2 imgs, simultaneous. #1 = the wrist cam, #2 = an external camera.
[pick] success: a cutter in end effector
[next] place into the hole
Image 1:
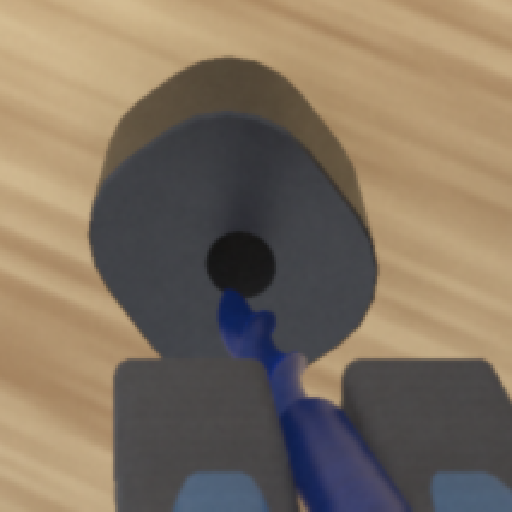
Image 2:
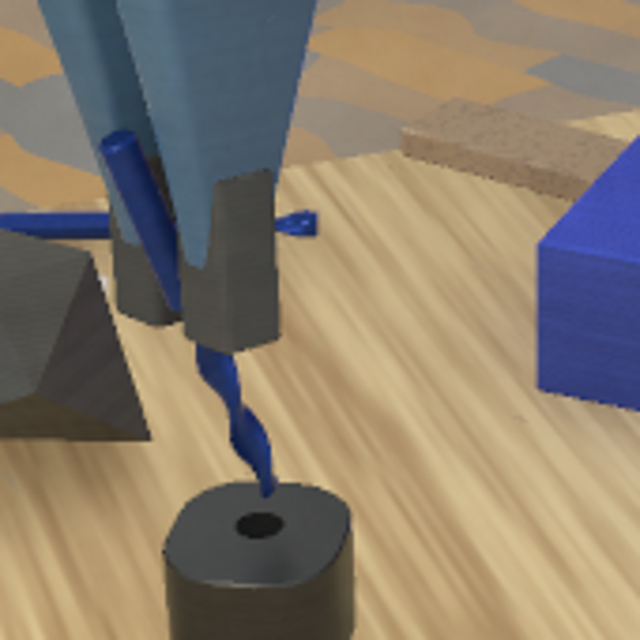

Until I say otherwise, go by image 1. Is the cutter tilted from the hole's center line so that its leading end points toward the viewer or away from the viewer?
Away
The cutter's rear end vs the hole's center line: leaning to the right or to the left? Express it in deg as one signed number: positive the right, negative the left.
+8
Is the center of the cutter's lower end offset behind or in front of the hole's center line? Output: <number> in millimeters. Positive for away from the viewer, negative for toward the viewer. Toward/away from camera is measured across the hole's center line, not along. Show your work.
Image 1: leading end at [240, 314], hole at [240, 265]
Image 2: leading end at [269, 487], hole at [259, 525]
Let g be the gap along the axis, d the offset away from image 1's camera, and s the offset to the right in image 1
s ≈ -0.1 mm
In image 1 it looks 4.1 mm out along the axis: 0.44 g + 0.9 d = 4.1
In image 2 it looks 5.0 mm out along the axis: 0.84 g + 0.33 d + 0.43 s = 5.0
Solving: g = 5.2 mm, d = 2.0 mm
Final answer: +2.0
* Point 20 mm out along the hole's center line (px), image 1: [242, 388]
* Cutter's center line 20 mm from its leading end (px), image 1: [281, 383]
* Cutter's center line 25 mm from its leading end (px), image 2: [204, 339]
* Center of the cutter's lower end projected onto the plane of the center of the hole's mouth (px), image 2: [271, 519]
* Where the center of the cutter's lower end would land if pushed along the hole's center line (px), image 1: [240, 285]
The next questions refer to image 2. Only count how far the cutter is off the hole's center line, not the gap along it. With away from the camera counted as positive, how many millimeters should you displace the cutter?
-1.2 mm
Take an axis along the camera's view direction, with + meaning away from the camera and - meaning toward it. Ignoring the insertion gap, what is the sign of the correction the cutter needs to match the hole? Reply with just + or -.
-
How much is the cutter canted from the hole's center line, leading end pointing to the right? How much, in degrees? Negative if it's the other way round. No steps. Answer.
+17
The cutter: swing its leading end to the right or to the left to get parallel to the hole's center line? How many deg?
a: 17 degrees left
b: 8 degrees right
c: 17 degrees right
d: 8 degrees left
a
